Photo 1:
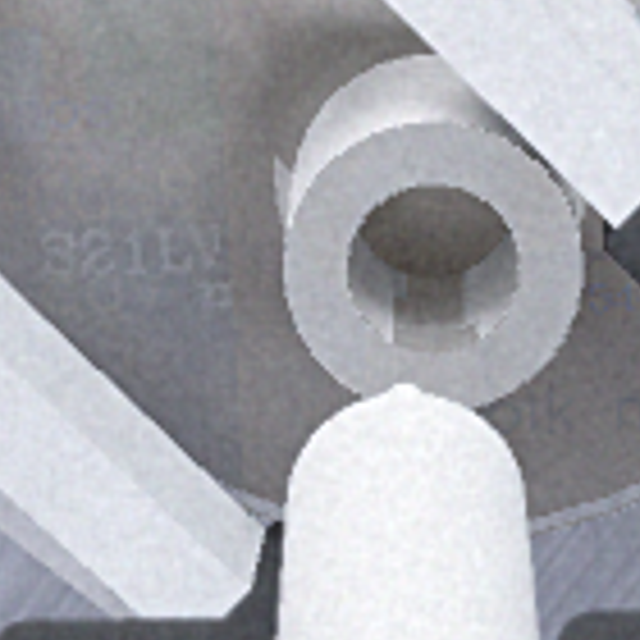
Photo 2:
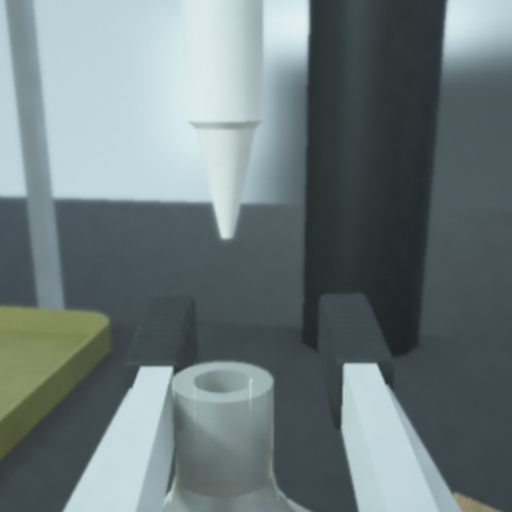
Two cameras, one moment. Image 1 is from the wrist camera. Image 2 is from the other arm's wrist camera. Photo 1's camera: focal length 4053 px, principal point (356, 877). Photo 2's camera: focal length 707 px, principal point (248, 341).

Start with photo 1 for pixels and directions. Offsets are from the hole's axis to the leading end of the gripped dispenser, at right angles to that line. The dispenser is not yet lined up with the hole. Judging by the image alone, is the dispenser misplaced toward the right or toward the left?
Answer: Toward the left
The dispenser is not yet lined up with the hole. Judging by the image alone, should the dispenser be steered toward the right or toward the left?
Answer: Toward the right
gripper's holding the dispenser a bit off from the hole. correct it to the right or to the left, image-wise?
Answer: to the right
